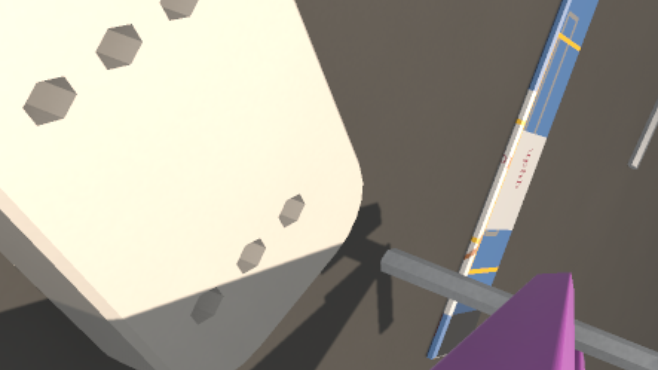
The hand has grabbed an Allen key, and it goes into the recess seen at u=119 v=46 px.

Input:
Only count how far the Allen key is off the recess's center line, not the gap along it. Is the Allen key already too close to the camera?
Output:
No
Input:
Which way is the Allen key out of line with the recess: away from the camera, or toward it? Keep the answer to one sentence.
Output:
It is out of line away from the camera.
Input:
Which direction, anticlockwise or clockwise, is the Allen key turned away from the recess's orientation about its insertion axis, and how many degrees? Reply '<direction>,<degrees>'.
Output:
clockwise,17
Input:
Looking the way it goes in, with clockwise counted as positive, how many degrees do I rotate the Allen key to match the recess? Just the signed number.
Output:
-17
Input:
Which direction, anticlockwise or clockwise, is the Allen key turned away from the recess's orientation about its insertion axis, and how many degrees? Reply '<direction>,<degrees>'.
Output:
clockwise,17
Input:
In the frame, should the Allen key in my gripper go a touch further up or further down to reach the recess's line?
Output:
up
